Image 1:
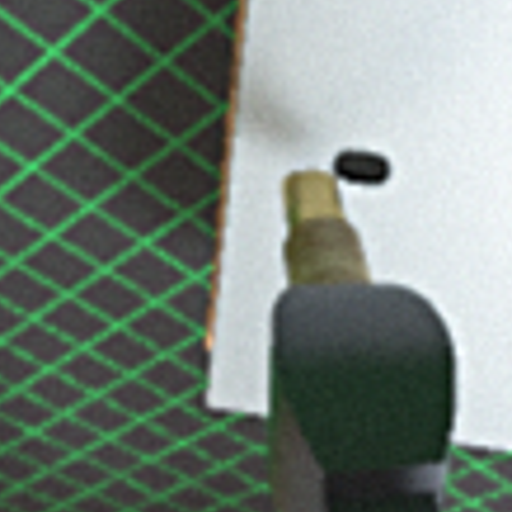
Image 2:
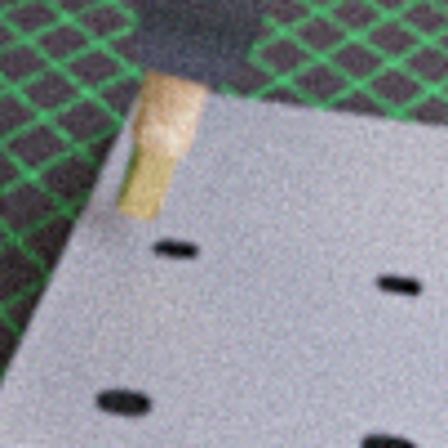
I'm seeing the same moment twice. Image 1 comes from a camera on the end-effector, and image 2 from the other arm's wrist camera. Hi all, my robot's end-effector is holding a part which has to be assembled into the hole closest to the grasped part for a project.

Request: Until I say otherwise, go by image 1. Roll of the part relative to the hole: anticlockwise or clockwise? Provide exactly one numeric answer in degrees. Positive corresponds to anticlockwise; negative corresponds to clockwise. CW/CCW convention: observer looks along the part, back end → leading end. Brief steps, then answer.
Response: Across its leading end, its midline runs from (280, 185) to (335, 184)
Matched to the hole, that would run from (280, 183) to (335, 186)
So it's rolled about 5° anticlockwise
=> +5
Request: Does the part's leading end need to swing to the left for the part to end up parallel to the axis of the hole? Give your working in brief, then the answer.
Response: Leading end at (308, 185)
50 mm back along its center line: (360, 421)
If it were straight, that would be at (267, 422)
The difference has a component of 91.9 px to the right
At about 8.83 px/mm, that's 91.9 / 8.83 = 10.4 mm
Its back end leans asin(10.4 / 50) = 12° that way, so its leading end points to the left
=> no
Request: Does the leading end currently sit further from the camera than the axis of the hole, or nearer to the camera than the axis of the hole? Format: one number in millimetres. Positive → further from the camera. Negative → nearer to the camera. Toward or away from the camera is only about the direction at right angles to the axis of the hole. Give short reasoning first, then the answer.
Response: Image 1: leading end at (308, 185), hole at (362, 168)
Image 2: leading end at (137, 209), hole at (175, 249)
Let g be the gap along the axis, d the offset away from image 1's camera, and s the offset to the right in image 1
s ≈ -7.7 mm
In image 1 it looks 3.4 mm out along the axis: 0.52 g + 0.85 d + 0.04 s = 3.4
In image 2 it looks 6.8 mm out along the axis: 0.81 g - 0.59 d - 0.08 s = 6.8
Solving: g = 7.5 mm, d = -0.2 mm
=> -0.2
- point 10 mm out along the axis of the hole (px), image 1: (358, 203)
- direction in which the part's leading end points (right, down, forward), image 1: [-0.21, -0.61, 0.76]
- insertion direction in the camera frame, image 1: [0.00, -0.61, 0.79]
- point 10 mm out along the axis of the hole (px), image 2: (178, 204)
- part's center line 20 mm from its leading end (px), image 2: (165, 120)
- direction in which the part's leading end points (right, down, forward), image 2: [-0.29, 0.84, 0.45]
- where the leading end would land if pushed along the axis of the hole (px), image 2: (136, 242)
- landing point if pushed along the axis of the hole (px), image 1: (312, 159)
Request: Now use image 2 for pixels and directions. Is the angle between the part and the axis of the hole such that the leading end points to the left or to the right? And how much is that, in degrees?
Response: 12 deg left
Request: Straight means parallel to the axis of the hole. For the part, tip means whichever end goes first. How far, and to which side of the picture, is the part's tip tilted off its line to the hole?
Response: 12° to the left
